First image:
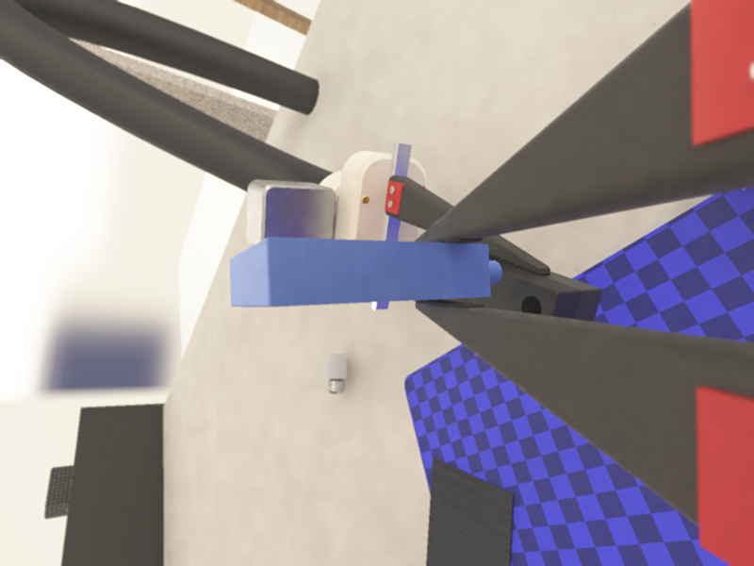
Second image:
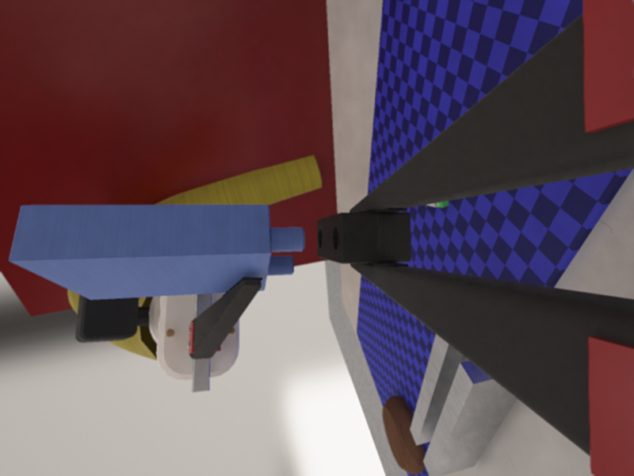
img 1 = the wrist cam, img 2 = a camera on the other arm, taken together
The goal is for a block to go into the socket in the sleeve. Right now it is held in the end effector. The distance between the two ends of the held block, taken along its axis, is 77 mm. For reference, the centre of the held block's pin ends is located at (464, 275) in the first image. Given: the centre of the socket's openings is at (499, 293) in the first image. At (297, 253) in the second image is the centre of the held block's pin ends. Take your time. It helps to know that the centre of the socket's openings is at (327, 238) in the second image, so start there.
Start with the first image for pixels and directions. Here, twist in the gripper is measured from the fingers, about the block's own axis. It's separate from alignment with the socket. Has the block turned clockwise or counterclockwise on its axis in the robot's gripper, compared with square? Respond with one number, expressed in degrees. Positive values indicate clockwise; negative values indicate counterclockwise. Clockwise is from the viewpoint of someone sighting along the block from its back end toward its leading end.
-3
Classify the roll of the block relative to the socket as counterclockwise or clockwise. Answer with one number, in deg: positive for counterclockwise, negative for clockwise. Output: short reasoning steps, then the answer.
Across its leading end, its midline runs from (464, 265) to (465, 285)
Matched to the socket, that would run from (466, 265) to (462, 285)
So it's rolled about 21° counterclockwise
So: 21
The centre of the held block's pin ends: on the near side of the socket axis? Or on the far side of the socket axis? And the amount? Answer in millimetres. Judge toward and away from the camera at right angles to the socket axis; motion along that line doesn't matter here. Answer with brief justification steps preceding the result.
The first image: leading end at (464, 275), socket at (499, 293)
The second image: leading end at (297, 253), socket at (327, 238)
Let g be the gap along the axis, d the offset away from the first image's camera, and s the offset downward in the first image
s ≈ -7.2 mm
In the first image it looks 11.4 mm out along the axis: 0.69 g + 0.73 d + 0.02 s = 11.4
In the second image it looks 10.9 mm out along the axis: 0.98 g - 0.19 d + 0.07 s = 10.9
Solving: g = 12.4 mm, d = 4.1 mm
So: 4.1 mm to the far side
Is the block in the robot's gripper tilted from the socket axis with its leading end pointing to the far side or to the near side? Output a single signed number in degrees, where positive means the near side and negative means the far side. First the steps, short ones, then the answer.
If it were straight, the block would be seen about 48° from end-on
It's seen about 49° from end-on
Its back end leans 49 - 48 = 1° to the far side, so its leading end points to the near side
So: 1
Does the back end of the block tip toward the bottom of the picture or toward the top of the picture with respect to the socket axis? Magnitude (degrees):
1° up
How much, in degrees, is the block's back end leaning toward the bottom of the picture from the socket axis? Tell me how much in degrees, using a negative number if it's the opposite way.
-1
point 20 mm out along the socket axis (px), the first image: (457, 296)
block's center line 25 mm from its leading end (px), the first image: (406, 276)
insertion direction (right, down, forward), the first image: [0.86, -0.04, 0.50]
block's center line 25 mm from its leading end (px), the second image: (227, 255)
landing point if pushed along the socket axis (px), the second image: (330, 252)
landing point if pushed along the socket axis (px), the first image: (489, 274)
